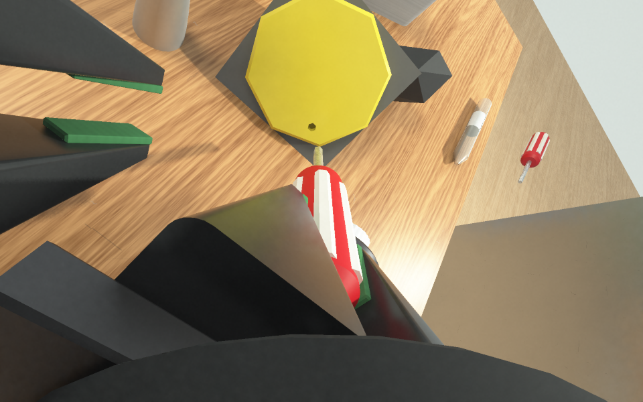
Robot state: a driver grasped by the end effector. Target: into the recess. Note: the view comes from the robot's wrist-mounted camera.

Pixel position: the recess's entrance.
[311, 127]
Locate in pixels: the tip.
[318, 150]
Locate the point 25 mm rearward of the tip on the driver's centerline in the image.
[318, 167]
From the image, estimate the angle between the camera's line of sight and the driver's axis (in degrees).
18
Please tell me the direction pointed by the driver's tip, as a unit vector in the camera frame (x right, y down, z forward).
[-0.01, -0.47, 0.88]
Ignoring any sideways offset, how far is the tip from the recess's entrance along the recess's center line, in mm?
Unclear when looking along the axis: about 18 to 39 mm. A side view would help.
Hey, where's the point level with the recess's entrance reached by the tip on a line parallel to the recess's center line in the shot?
[318, 136]
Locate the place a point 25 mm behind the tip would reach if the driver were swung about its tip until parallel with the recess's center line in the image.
[318, 167]
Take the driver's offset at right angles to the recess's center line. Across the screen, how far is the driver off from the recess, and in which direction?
4.0 mm to the right
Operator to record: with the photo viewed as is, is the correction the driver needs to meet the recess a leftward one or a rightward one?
Leftward
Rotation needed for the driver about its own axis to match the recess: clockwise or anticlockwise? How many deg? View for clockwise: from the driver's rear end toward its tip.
Can't tell exactly from this view: probably between 23° clockwise and 7° anticlockwise. I'd look again from closer, or from another side.
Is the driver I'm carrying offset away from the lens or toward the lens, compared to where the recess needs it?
It's offset away from the lens.
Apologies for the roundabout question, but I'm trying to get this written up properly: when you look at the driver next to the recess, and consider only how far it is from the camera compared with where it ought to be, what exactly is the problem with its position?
It's too far from the camera
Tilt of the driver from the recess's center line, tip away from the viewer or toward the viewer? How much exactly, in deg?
0°
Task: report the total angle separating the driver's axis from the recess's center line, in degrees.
0
